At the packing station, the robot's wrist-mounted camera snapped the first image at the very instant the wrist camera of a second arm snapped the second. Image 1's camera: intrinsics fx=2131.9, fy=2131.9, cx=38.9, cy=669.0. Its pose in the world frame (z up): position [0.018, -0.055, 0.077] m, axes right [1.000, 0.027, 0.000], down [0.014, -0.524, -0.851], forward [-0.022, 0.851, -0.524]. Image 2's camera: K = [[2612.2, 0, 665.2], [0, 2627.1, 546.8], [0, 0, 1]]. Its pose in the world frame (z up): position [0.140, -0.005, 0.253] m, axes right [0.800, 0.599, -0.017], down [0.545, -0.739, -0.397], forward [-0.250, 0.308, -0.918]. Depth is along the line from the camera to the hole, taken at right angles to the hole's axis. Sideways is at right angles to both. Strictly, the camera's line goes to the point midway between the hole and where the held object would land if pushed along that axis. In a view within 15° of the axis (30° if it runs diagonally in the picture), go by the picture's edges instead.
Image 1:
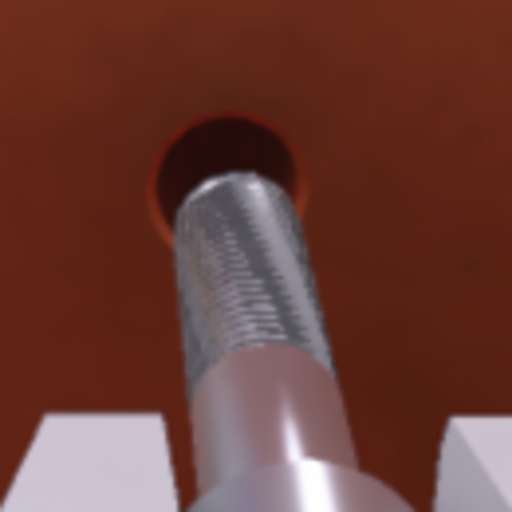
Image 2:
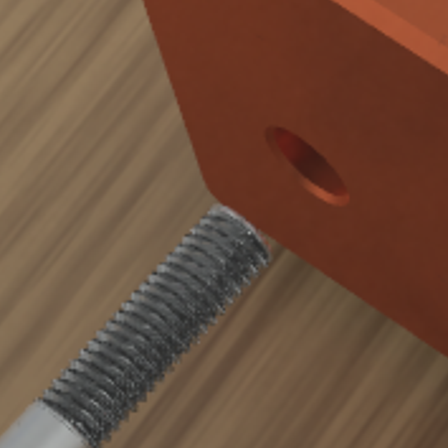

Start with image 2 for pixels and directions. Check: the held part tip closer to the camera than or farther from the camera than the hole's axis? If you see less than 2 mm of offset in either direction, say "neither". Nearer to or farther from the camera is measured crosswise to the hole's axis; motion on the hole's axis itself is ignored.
neither

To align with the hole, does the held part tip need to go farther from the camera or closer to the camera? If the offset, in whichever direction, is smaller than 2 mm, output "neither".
neither
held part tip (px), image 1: (236, 232)
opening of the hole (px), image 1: (227, 190)
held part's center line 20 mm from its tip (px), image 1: (258, 361)
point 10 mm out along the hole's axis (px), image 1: (235, 243)
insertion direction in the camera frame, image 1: [0.03, -0.52, 0.85]
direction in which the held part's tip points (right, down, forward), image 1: [0.02, -0.52, 0.85]
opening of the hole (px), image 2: (306, 166)
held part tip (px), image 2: (243, 231)
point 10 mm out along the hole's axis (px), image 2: (241, 237)
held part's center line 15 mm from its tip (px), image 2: (143, 342)
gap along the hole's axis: 10 mm
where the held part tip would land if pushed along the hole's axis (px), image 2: (306, 163)
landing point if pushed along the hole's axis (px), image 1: (229, 182)

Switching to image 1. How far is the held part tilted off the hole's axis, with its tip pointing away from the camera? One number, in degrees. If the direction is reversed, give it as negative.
0
